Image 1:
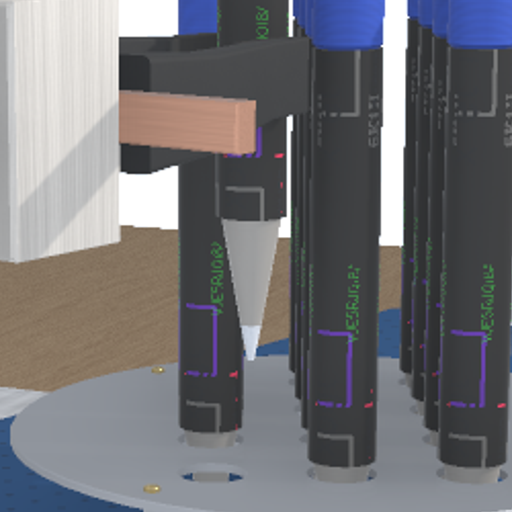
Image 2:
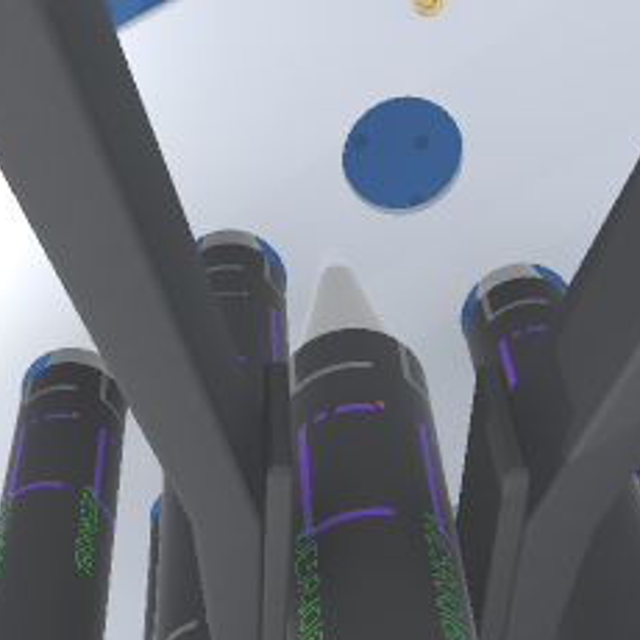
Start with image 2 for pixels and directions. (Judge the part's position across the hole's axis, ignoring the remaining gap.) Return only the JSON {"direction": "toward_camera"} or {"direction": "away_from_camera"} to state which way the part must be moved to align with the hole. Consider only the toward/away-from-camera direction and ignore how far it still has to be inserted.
{"direction": "away_from_camera"}

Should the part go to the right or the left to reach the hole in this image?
The right

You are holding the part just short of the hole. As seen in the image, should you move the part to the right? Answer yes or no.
Yes

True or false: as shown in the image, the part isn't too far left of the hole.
False
